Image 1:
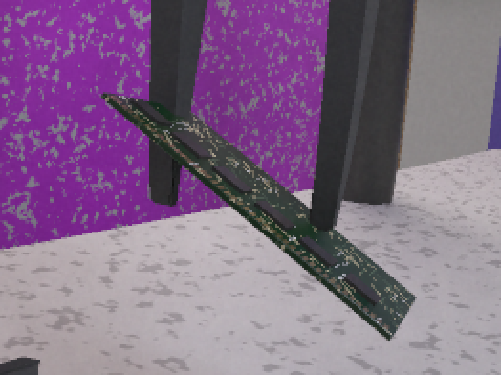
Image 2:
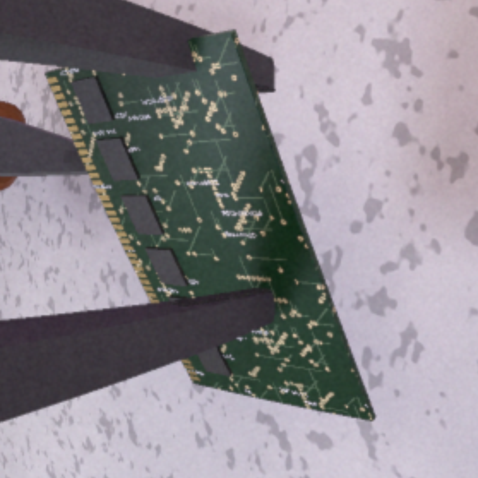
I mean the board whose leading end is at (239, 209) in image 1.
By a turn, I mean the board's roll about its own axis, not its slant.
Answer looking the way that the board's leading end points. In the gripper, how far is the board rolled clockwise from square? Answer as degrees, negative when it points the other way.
-30.4

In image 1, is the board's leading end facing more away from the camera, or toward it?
Toward

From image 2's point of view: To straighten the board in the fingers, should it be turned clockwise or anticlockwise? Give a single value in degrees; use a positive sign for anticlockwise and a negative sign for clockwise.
-30.4

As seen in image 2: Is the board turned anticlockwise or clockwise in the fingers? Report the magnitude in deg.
Anticlockwise, 30.4 degrees

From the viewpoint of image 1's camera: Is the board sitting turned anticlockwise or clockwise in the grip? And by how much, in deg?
Clockwise, 30.4 degrees
